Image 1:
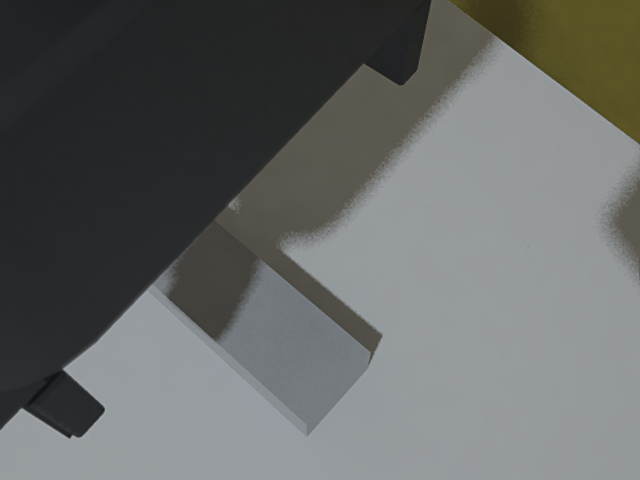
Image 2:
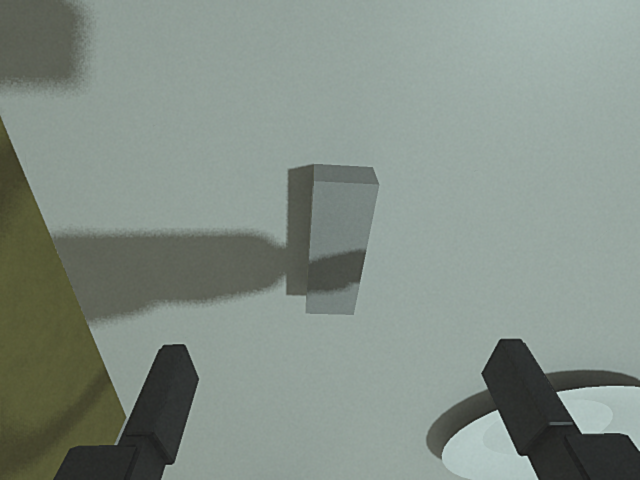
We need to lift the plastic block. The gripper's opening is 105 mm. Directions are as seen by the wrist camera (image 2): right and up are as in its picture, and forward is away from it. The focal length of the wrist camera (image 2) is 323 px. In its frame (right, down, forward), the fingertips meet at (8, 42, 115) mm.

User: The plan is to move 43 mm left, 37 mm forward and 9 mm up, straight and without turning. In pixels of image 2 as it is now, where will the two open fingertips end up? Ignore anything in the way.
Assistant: (131, 313) and (356, 309)

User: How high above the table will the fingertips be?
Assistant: 45 mm

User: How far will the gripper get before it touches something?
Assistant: All the way
